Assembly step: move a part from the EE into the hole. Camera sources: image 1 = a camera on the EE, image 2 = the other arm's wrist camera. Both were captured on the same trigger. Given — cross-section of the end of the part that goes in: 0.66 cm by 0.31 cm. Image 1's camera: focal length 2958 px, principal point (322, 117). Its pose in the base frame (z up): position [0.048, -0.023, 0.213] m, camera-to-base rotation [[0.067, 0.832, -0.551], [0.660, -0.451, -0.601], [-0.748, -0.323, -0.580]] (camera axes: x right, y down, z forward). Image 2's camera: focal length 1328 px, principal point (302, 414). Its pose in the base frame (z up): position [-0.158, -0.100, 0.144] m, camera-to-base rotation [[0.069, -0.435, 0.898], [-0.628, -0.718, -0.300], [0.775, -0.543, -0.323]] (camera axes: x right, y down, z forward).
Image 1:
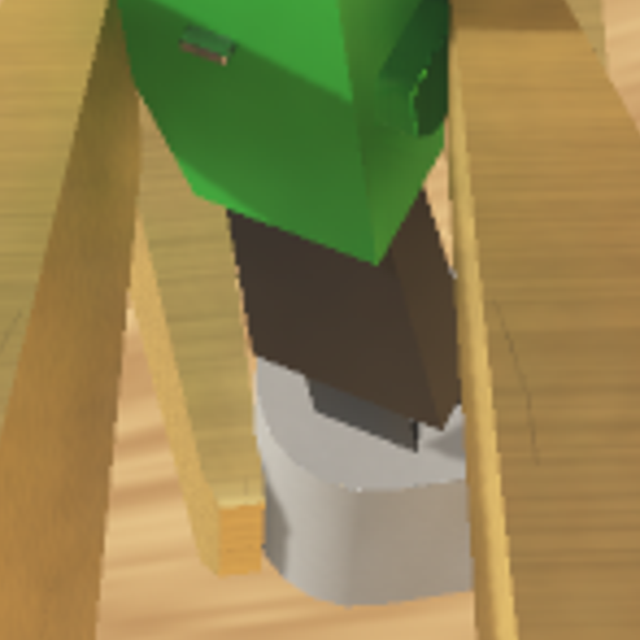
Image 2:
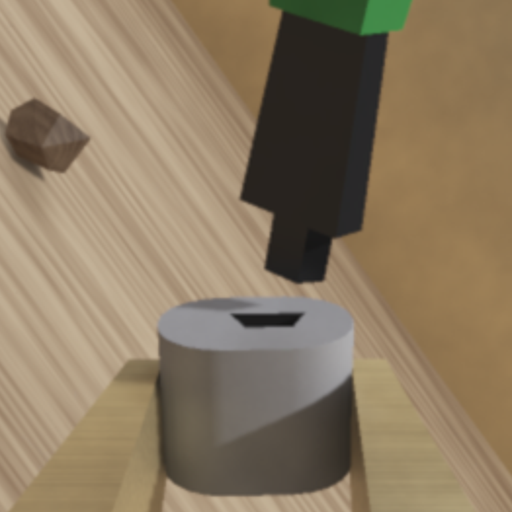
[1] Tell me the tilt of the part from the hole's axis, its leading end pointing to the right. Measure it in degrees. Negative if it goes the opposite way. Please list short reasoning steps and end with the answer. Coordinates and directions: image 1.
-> Leading end at (378, 411)
30 mm back along its center line: (307, 126)
If it were straight, that would be at (413, 122)
The difference has a component of 104.9 px to the left
At about 20.48 px/mm, that's 104.9 / 20.48 = 5.1 mm
Its rear end leans asin(5.1 / 30) = 10° that way, so its leading end points to the right
So: 10
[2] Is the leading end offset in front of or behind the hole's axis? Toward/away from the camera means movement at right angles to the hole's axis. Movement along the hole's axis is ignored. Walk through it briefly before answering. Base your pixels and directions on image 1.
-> Image 1: leading end at (378, 411), hole at (401, 384)
Image 2: leading end at (289, 274), hole at (268, 320)
Let g be the gap along the axis, d the offset away from image 1's camera, and s the offset to the right in image 1
s ≈ -1.1 mm
In image 1 it looks -1.7 mm out along the axis: 0.48 g + 0.88 d + 0.01 s = -1.7
In image 2 it looks 4.6 mm out along the axis: 0.93 g - 0.36 d + 0.11 s = 4.6
Solving: g = 3.6 mm, d = -3.9 mm
So: in front
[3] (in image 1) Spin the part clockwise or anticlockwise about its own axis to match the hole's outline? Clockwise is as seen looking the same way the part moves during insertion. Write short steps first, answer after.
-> Across its leading end, its midline runs from (329, 392) to (428, 431)
Matched to the hole, that would run from (324, 424) to (432, 399)
So it's rolled about 38° clockwise
So: anticlockwise
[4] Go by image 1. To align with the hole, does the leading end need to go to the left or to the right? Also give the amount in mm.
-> right, 1.1 mm
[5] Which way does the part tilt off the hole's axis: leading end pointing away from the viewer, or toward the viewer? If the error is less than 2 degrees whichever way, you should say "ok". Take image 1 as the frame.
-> ok
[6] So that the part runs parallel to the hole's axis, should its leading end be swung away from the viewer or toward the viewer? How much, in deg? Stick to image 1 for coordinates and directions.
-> toward, 1 degree
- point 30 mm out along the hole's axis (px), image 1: (439, 100)
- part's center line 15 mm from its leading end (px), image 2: (315, 130)
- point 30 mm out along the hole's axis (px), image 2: (264, 11)
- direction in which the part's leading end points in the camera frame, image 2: [-0.17, 0.88, 0.45]
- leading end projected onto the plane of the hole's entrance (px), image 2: (289, 307)
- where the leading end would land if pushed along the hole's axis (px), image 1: (375, 440)
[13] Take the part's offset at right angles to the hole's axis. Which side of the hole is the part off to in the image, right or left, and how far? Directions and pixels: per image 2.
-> Right, 2.1 mm
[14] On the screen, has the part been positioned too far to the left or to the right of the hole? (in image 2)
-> It has been positioned too far to the right.
